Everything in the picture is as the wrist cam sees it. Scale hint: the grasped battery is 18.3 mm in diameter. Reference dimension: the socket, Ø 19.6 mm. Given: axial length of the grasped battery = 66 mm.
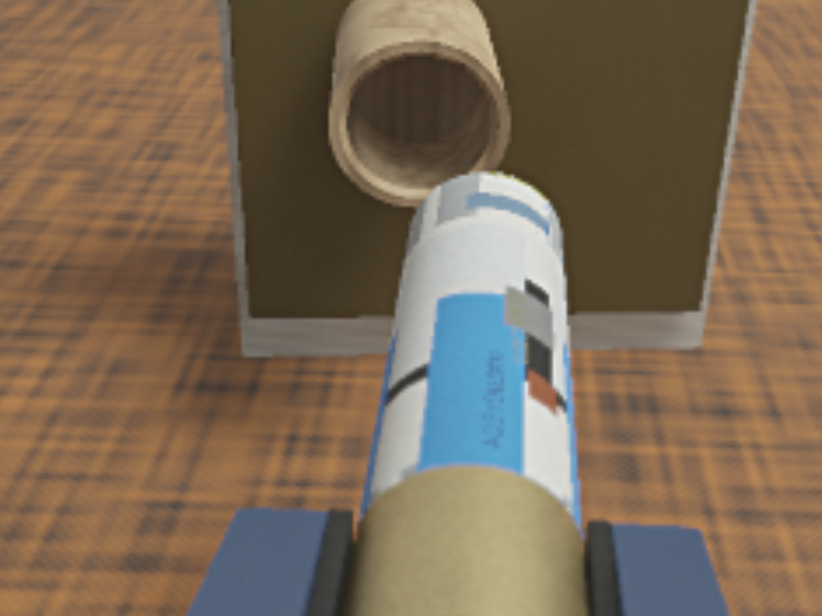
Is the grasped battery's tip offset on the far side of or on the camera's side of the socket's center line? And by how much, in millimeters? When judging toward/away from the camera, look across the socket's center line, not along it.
far side, 6.9 mm
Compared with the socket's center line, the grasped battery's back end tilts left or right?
left
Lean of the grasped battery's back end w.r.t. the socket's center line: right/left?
left
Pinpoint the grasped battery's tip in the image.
(485, 238)
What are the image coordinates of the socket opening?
(420, 127)
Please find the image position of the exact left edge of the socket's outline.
(347, 136)
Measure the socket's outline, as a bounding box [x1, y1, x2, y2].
[346, 58, 492, 191]
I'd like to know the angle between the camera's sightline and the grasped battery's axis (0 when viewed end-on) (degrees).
30 degrees
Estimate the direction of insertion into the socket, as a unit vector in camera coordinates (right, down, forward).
[-0.12, -0.46, 0.88]
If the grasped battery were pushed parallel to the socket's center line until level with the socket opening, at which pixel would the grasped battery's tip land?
(473, 167)
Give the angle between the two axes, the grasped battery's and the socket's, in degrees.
7 degrees
